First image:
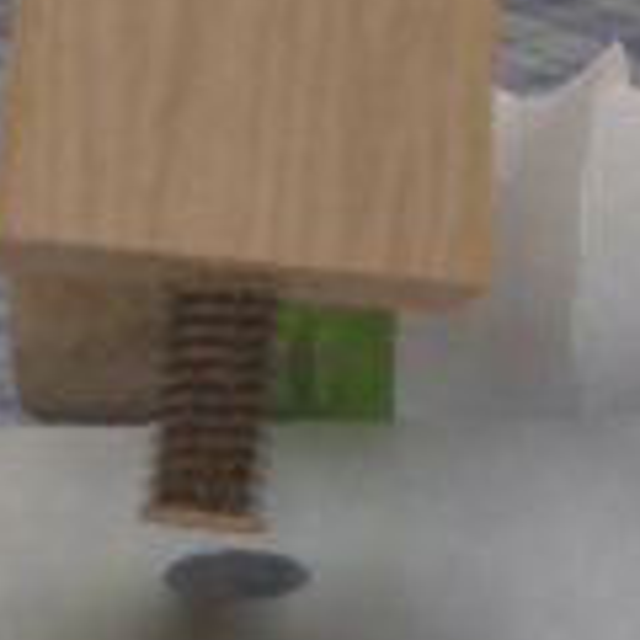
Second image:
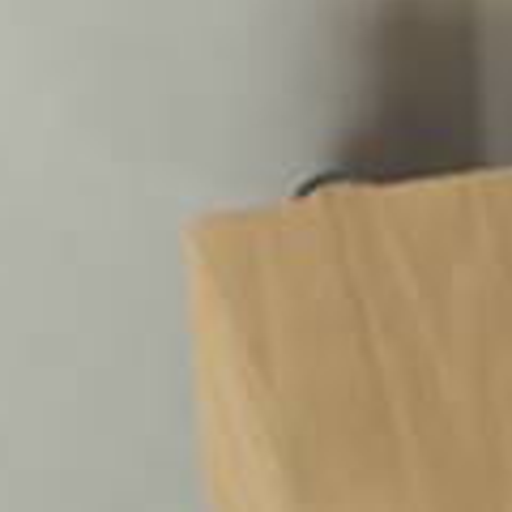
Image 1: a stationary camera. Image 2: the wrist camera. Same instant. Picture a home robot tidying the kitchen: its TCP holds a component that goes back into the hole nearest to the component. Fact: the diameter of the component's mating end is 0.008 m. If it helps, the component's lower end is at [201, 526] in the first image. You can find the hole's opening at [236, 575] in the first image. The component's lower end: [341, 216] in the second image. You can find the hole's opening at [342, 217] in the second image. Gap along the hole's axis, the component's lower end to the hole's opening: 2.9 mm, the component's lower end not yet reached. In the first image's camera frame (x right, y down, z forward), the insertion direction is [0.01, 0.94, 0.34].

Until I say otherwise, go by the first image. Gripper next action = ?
Swing the component's back end 6° to the left and 22° nearer to the camera, pivoting on its leading end. Move the component 2.0 mm to the right. Then guide it straight in.
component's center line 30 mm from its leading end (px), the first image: [249, 16]
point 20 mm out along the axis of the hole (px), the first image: [235, 250]
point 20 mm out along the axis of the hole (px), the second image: [294, 361]
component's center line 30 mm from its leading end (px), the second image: [430, 480]
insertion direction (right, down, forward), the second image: [0.16, -0.46, 0.87]
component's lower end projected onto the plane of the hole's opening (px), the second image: [347, 197]
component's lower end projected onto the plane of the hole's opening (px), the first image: [201, 573]
